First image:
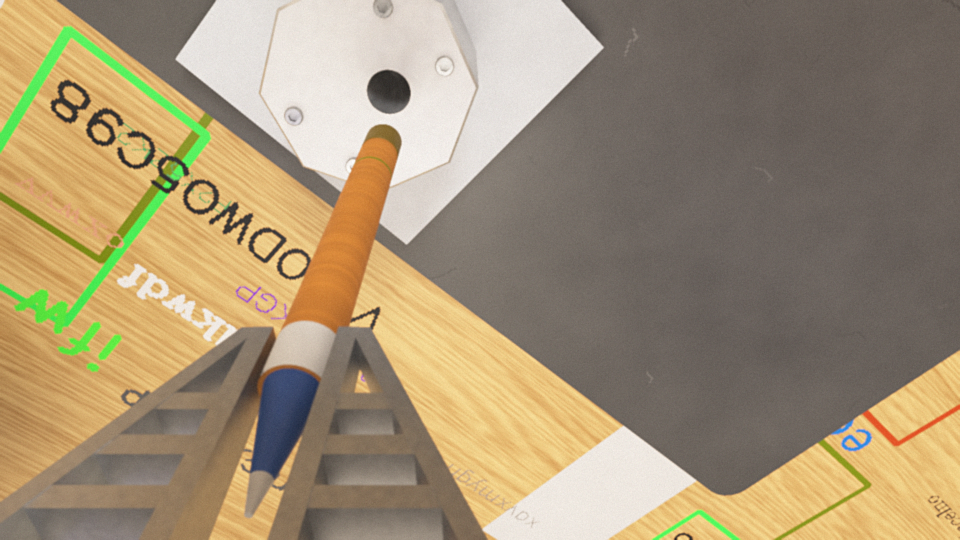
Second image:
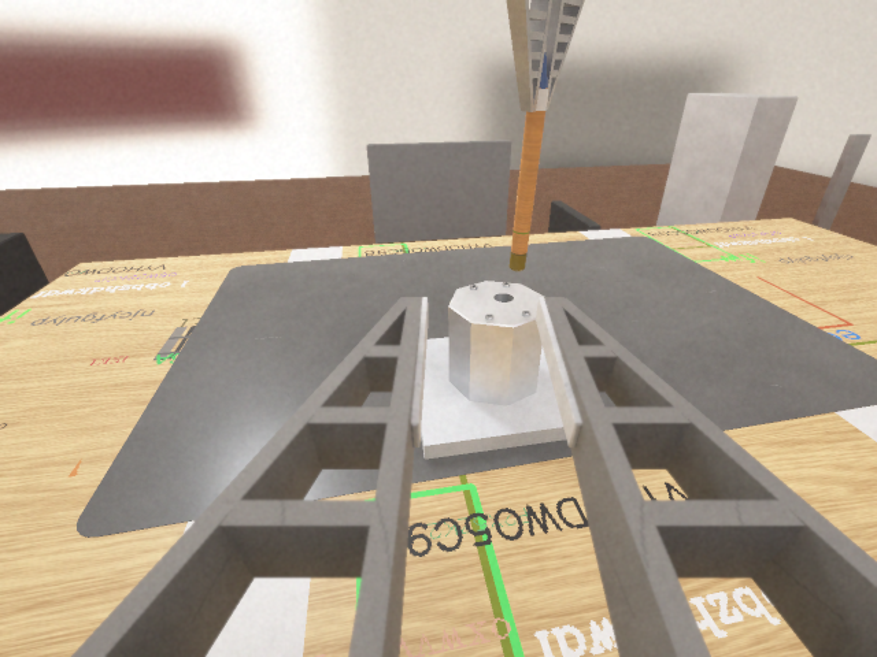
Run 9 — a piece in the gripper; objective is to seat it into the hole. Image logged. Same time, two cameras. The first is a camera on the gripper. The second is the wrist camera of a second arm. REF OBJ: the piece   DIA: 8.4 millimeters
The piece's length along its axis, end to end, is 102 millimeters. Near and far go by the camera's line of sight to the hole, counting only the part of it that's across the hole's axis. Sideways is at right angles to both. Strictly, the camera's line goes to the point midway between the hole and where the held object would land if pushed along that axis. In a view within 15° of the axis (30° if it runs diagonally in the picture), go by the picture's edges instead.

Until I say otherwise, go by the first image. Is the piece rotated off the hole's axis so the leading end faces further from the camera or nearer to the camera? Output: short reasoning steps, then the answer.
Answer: Leading end at (384, 139)
50 mm back along its center line: (345, 247)
If it were straight, that would be at (349, 233)
The difference has a component of 14.4 px further from the camera
At about 5.38 px/mm, that's 14.4 / 5.38 = 2.7 mm
Its back end leans asin(2.7 / 50) = 3° that way, so its leading end points nearer to the camera
Final answer: Nearer

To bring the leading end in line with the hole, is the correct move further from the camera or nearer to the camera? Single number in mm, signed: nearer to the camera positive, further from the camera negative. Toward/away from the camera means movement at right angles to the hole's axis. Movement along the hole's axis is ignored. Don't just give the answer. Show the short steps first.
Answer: The first image: leading end at (384, 139), hole at (388, 92)
The second image: leading end at (516, 268), hole at (503, 297)
Let g be the gap along the axis, d the offset away from the first image's camera, and s the offset to the right in the first image
s ≈ 3.3 mm
In the first image it looks 10.1 mm out along the axis: 0.26 g + 0.97 d - 0.04 s = 10.1
In the second image it looks 15.6 mm out along the axis: 0.9 g - 0.36 d + 0.26 s = 15.6
Solving: g = 18.6 mm, d = 5.6 mm
Final answer: 5.6
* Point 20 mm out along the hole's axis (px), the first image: (379, 113)
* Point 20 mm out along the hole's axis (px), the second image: (505, 264)
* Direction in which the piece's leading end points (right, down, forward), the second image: [-0.03, 0.85, 0.53]
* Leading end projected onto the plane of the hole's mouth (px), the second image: (514, 300)
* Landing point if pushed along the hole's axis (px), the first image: (392, 117)

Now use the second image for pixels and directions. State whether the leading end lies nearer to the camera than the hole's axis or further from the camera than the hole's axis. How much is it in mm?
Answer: Nearer, 2.5 mm

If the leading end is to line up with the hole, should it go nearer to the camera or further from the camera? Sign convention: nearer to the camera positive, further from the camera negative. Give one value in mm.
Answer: -2.5
